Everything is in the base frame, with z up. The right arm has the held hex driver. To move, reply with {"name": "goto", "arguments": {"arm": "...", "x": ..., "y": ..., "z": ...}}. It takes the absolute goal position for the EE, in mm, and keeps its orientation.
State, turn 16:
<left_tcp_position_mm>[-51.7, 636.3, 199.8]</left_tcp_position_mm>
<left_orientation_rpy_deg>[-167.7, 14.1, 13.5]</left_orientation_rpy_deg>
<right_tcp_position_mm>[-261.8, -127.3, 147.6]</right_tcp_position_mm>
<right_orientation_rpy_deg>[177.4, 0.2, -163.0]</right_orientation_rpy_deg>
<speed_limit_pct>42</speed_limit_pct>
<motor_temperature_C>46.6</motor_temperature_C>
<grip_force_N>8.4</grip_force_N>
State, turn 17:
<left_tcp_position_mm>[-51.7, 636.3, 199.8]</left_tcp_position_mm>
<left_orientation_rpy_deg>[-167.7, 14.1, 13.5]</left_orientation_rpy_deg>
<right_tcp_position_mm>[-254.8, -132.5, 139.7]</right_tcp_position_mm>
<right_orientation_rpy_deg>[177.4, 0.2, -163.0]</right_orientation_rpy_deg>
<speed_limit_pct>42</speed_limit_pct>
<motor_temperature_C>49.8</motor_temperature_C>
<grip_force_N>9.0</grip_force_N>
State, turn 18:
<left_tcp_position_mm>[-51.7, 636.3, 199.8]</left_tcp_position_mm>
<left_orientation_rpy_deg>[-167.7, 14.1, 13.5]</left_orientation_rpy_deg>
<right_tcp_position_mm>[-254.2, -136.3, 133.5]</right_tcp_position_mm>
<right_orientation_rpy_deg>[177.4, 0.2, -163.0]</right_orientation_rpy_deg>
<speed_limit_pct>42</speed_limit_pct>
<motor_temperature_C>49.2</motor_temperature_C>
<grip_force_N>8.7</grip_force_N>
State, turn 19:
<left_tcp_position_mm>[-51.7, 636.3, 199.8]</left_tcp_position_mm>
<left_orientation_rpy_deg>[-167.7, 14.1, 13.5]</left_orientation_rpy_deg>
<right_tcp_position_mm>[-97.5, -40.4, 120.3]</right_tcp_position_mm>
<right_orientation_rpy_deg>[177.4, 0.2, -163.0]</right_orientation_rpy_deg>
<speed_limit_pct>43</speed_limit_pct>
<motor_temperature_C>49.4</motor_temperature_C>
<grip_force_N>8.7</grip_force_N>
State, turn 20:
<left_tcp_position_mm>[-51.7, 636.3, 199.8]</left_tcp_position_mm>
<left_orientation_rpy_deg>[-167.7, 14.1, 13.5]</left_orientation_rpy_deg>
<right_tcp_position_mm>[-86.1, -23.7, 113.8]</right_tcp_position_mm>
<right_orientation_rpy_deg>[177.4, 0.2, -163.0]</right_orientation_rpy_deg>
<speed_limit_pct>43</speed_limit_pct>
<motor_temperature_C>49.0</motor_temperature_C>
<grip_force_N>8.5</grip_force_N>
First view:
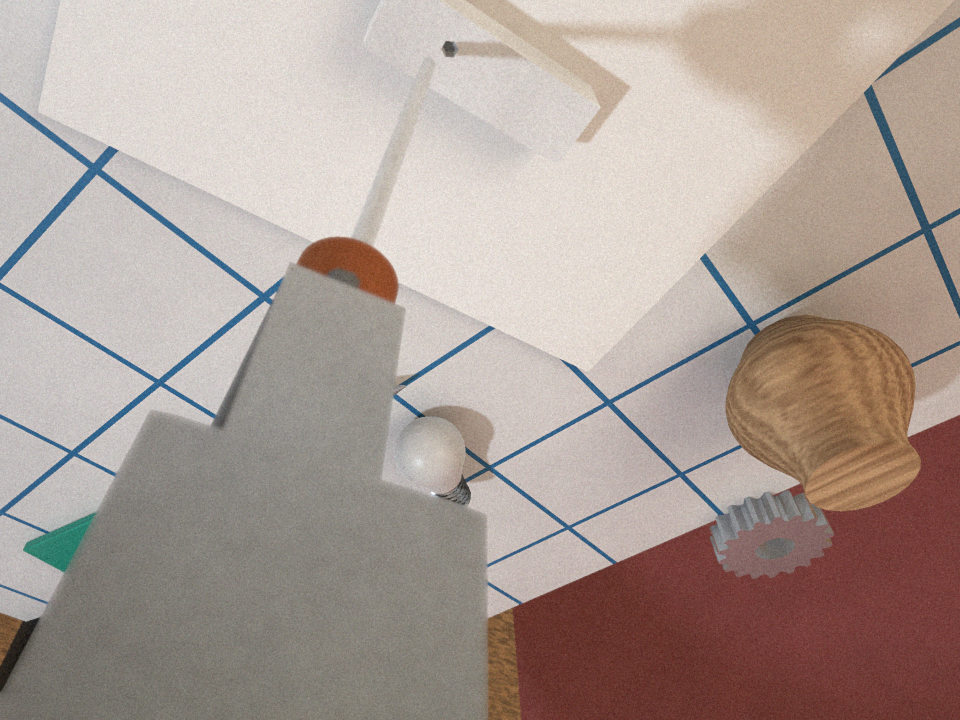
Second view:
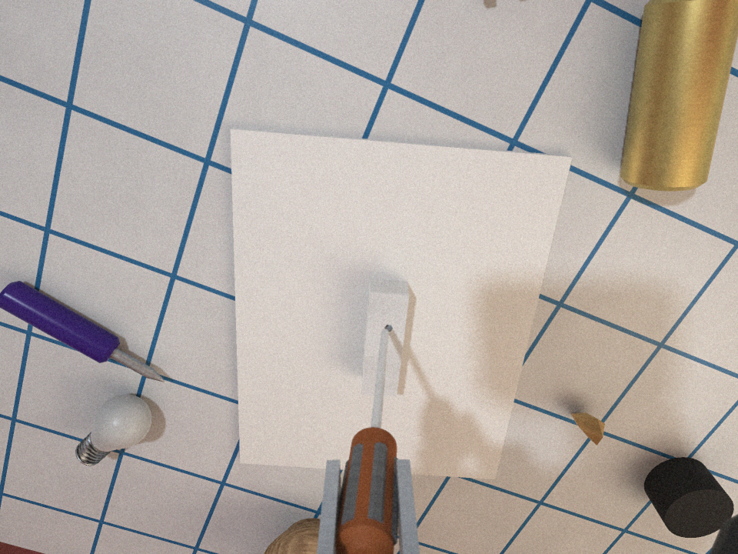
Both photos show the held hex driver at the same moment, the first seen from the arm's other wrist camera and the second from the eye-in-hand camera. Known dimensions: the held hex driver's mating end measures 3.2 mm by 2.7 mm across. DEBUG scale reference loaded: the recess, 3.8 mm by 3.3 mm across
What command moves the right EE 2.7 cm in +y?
{"name": "goto", "arguments": {"arm": "right", "x": -86.1, "y": 3.3, "z": 113.8}}

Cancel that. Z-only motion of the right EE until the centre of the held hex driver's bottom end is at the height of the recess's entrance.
{"name": "goto", "arguments": {"arm": "right", "x": -86.1, "y": -23.7, "z": 103.8}}
